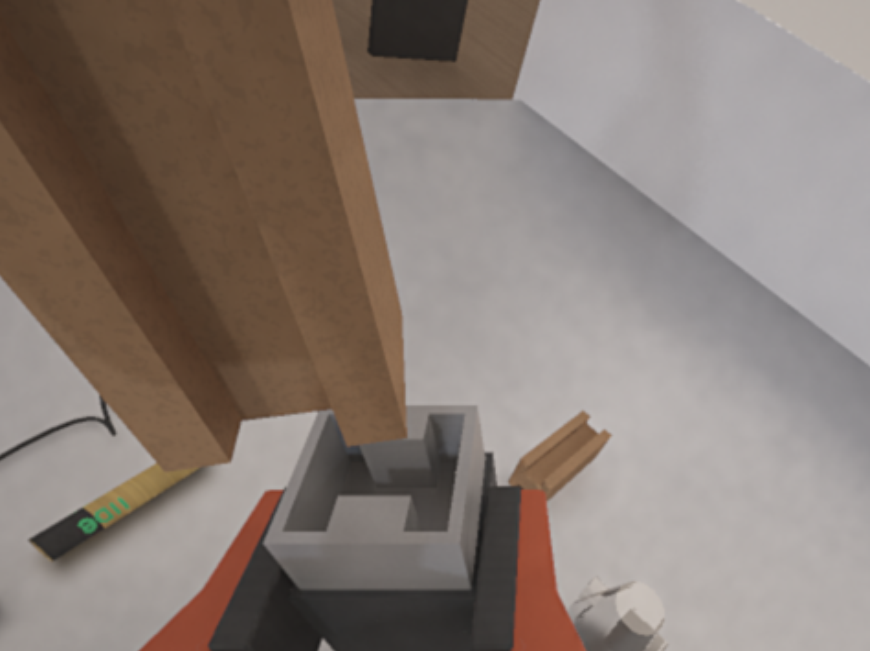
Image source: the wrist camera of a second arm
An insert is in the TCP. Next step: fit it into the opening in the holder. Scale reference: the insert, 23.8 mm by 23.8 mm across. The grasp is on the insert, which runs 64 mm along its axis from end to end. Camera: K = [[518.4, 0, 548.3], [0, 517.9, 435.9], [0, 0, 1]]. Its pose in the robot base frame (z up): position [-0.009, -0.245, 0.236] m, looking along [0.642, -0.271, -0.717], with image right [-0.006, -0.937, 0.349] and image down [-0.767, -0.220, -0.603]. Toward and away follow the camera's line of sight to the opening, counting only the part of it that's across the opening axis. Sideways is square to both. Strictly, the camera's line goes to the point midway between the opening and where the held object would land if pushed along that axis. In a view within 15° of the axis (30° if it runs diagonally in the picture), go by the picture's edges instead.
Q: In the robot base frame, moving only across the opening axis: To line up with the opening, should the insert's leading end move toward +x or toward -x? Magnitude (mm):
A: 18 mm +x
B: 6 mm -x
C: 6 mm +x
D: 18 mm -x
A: C

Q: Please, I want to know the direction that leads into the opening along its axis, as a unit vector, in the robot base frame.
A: [-0.03, -0.35, -0.94]

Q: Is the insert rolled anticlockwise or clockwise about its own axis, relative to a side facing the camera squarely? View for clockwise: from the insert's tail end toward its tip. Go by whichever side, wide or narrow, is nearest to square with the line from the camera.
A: clockwise

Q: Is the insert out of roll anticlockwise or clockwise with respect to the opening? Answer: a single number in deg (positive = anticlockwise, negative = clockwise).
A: 12

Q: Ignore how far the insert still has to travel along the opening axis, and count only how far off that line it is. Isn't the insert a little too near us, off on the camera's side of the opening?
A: Yes

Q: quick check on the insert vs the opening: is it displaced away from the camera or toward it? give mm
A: toward the camera, 4 mm

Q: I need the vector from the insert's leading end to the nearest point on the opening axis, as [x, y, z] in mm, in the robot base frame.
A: [5.9, -2.5, 0.7]

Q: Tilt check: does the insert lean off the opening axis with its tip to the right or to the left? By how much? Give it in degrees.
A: 1° left

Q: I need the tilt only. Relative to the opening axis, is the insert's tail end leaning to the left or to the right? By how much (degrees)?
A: 1° right

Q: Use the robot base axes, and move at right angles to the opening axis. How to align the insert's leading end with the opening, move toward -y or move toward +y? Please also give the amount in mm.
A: 3 mm -y
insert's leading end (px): x=305, y=387
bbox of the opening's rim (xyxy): [285, 413, 464, 531]
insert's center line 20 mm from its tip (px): x=234, y=225
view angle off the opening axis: 42°
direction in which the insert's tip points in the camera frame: [-0.02, 0.68, 0.73]
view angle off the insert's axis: 52°
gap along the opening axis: 23 mm
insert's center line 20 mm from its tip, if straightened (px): x=229, y=227
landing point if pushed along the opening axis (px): x=357, y=496
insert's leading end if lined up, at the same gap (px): x=340, y=356
